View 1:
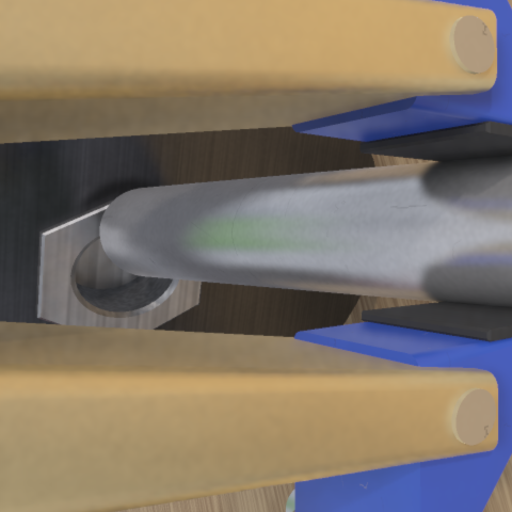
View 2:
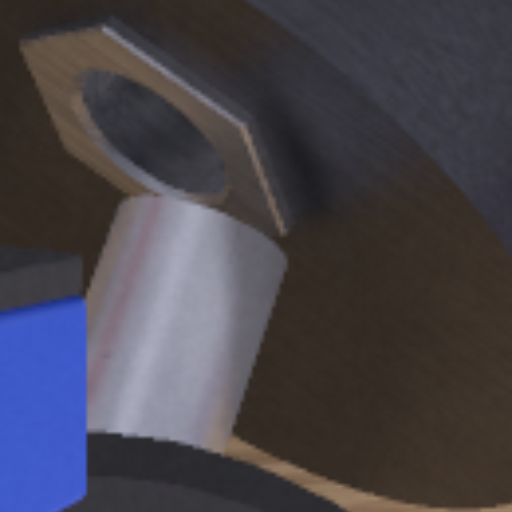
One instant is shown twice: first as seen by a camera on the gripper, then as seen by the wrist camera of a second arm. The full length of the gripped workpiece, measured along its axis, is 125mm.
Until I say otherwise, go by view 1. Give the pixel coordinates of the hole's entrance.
[129, 273]

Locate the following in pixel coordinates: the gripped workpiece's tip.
[150, 232]

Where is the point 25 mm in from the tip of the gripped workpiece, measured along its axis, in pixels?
[216, 232]

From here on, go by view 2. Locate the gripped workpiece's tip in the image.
[201, 236]

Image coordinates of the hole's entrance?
[148, 139]

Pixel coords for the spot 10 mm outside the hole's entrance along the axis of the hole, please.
[91, 207]

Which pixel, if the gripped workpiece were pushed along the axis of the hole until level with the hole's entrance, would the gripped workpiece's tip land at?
[227, 204]

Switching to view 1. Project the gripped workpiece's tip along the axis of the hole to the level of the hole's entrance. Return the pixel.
[142, 225]

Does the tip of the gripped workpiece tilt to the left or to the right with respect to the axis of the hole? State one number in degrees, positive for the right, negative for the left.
-11.3

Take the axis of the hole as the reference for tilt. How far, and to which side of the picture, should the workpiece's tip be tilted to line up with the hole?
11.3° to the right

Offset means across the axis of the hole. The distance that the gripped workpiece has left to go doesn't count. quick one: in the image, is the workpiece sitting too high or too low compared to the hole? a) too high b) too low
a

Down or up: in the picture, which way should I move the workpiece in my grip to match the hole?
down

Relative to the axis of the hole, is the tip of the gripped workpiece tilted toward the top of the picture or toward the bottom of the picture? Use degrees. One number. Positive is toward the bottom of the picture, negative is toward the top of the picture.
14.3

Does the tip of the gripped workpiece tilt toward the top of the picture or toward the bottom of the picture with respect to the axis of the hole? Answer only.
down

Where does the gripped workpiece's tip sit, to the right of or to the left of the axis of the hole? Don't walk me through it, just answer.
right
